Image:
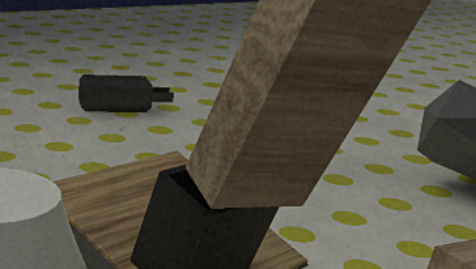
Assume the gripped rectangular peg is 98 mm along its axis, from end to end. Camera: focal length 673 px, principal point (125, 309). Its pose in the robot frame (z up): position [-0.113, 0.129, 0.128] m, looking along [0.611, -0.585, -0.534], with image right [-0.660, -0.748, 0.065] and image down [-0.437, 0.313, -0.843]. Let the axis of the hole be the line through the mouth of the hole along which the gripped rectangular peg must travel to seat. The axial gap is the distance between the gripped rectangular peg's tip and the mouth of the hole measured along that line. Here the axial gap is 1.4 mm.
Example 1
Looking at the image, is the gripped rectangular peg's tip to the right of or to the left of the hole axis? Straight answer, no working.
right
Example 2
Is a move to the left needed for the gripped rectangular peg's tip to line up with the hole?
yes
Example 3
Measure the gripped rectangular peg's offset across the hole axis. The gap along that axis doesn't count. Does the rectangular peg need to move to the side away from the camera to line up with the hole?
Yes
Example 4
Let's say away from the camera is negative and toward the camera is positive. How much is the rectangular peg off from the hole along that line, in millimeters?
+4 mm
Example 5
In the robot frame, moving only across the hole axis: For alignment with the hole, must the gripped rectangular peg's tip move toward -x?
no
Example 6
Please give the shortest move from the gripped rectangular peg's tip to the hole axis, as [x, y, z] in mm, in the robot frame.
[7.3, 0.3, 2.1]
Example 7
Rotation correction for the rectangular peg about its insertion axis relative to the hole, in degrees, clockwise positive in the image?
-17
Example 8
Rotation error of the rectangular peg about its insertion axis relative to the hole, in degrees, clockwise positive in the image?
+17
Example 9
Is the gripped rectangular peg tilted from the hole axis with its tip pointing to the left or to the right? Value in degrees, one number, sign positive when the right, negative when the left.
-3
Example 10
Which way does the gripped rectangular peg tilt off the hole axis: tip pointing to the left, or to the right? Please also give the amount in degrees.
3° left
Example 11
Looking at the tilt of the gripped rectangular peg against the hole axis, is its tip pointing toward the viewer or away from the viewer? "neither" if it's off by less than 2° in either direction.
neither
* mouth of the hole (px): (225, 180)
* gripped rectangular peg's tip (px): (243, 189)
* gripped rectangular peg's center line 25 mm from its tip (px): (276, 127)
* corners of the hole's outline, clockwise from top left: (167, 174), (241, 154), (281, 186), (208, 210)
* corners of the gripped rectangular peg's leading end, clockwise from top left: (188, 172), (272, 173), (296, 206), (211, 208)
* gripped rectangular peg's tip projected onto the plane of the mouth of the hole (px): (241, 193)
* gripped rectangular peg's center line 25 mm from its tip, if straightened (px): (272, 124)
